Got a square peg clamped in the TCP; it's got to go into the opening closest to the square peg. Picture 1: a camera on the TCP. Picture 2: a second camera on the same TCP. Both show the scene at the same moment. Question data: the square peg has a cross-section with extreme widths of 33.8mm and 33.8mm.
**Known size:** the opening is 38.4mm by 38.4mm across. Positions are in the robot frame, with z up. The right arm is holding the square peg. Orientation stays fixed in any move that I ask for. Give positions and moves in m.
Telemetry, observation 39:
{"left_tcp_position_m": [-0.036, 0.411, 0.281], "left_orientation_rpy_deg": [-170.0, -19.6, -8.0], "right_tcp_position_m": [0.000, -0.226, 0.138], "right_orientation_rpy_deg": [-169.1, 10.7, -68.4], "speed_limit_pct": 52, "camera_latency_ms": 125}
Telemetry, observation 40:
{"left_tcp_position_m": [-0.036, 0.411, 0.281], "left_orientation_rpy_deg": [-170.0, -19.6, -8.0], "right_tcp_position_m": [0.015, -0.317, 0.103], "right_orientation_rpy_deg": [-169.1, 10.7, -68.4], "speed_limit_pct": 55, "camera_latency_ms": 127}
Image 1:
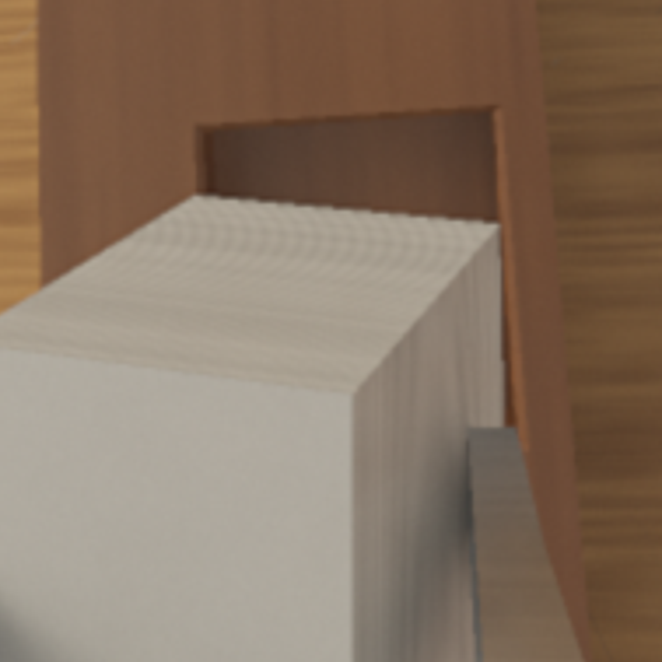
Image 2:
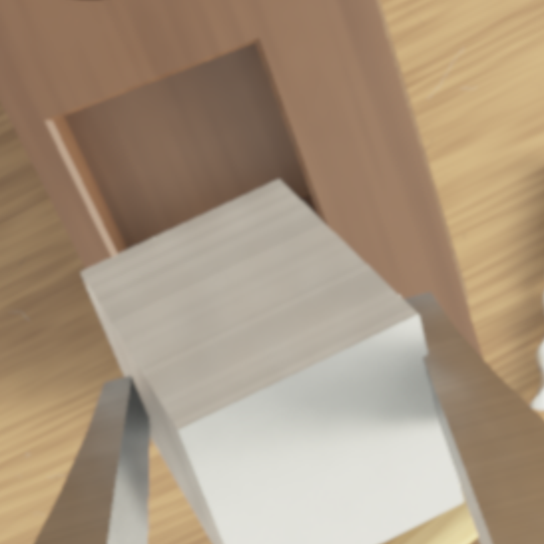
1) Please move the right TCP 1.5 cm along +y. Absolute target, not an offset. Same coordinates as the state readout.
[0.015, -0.302, 0.103]
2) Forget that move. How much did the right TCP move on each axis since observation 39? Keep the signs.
[0.015, -0.091, -0.035]
